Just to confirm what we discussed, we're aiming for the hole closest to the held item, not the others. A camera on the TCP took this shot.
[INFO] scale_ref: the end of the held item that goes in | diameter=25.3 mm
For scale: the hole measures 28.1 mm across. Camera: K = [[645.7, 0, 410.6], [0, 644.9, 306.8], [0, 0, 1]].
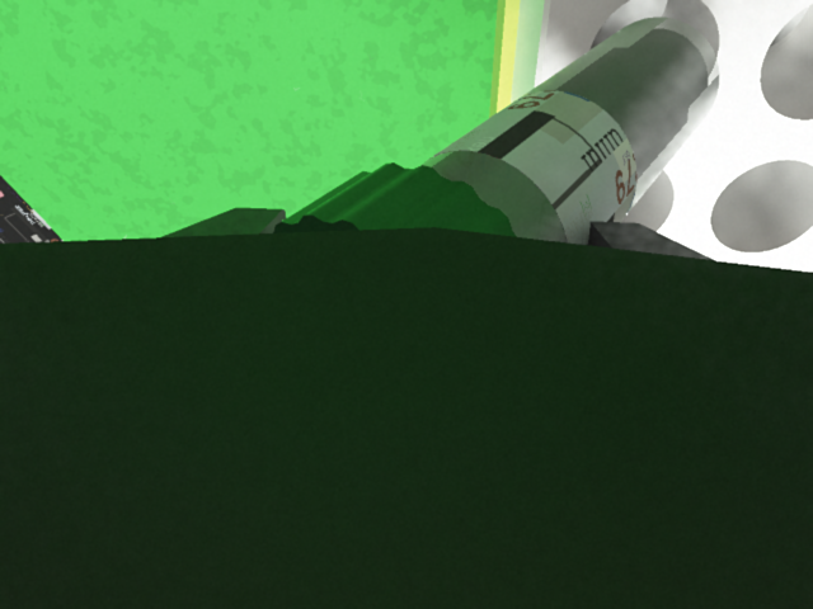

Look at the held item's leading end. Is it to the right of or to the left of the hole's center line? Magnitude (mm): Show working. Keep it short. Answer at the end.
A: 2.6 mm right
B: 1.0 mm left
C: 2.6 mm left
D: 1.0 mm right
Leading end at (654, 81), hole at (652, 58)
Gap along the axis ≈ 13.7 mm
Pushed straight in, it lands at (640, 57)
Its miss has a component of 12.0 px to the left
Scale that way ≈ 4.57 px/mm
Offset = 12.0 / 4.57 = 2.6 mm
Answer: C
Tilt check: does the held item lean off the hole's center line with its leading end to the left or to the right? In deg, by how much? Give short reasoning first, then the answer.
Leading end at (654, 81)
50 mm back along its center line: (552, 174)
If it were straight, that would be at (734, 212)
The difference has a component of 173.1 px to the left
At about 6.7 px/mm, that's 173.1 / 6.7 = 25.8 mm
Its tail end leans asin(25.8 / 50) = 31° that way, so its leading end points to the right
Answer: Right, 31 deg
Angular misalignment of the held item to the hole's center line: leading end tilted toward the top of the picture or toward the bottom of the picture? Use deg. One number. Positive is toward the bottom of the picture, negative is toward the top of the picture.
2
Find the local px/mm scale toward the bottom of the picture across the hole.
4.7
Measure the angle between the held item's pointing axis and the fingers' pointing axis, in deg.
31 deg
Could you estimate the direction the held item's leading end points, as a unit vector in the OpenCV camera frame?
[0.56, -0.52, 0.65]
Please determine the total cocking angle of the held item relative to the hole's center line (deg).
31 deg
